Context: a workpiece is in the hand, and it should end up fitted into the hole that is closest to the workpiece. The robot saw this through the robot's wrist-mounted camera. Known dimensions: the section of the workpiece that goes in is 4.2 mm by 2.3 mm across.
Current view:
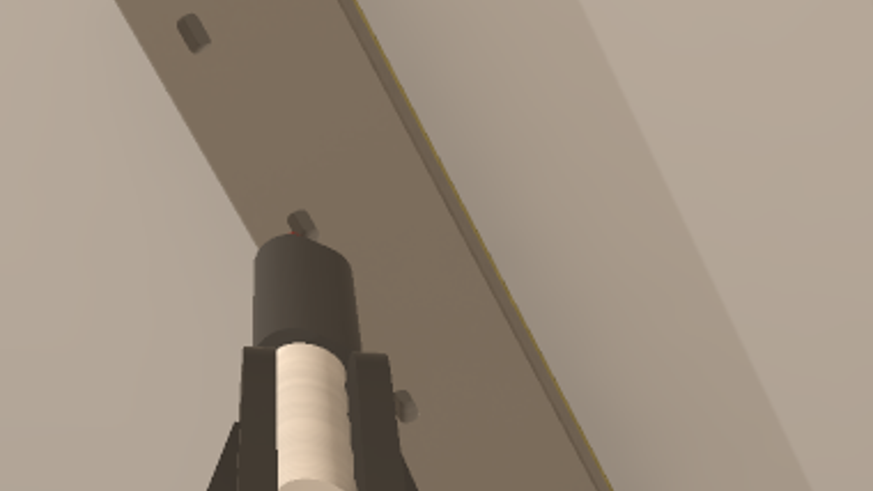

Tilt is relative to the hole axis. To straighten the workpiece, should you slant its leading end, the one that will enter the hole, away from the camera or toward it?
away
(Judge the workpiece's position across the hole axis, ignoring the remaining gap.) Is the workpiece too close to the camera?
Yes.
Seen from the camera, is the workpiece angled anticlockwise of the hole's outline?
Yes
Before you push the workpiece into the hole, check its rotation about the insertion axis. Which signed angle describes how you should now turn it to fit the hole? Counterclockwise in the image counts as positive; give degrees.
-33°
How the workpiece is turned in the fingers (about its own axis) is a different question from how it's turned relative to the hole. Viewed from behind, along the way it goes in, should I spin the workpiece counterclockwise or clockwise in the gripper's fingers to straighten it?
counterclockwise
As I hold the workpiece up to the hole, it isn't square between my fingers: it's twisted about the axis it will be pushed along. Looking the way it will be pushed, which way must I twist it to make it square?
Counterclockwise
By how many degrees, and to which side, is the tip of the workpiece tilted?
7° to the left
